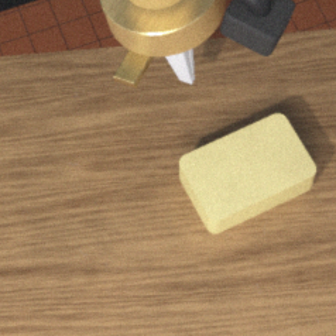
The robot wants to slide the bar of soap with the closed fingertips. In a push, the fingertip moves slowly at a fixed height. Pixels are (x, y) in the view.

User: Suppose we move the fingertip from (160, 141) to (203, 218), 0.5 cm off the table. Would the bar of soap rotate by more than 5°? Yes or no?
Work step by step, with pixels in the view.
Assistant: In the view, it goes mostly down.
The center of mass is at (246, 173).
The push's line passes left of the center of mass.
Pushing down, left of the center of mass, turns it counterclockwise.
Answer: Yes
